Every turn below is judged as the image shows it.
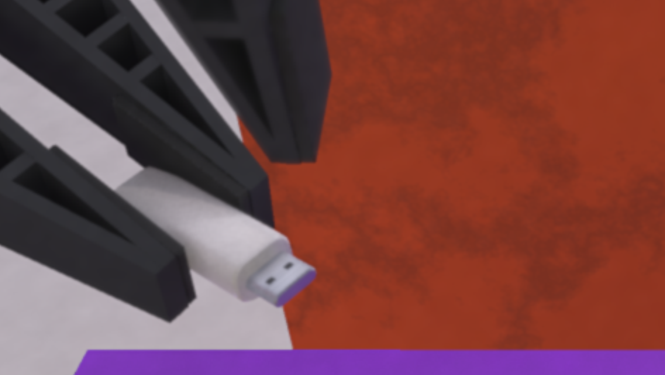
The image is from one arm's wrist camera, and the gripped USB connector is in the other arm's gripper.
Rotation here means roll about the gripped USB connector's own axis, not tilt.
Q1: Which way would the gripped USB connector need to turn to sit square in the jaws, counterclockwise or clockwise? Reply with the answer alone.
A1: Counterclockwise
